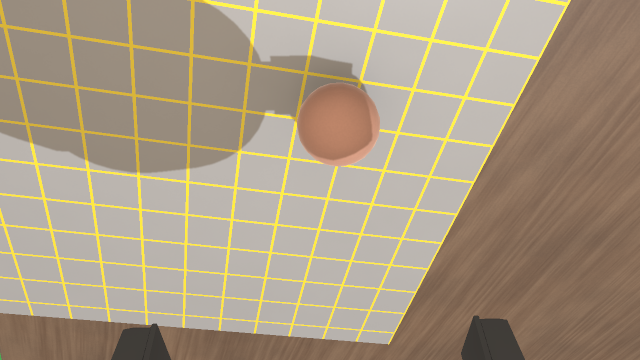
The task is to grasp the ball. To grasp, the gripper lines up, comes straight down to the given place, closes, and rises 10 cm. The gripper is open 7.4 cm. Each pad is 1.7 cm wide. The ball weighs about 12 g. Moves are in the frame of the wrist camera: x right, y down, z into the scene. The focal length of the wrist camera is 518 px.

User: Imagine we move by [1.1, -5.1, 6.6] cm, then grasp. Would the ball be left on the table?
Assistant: Yes.
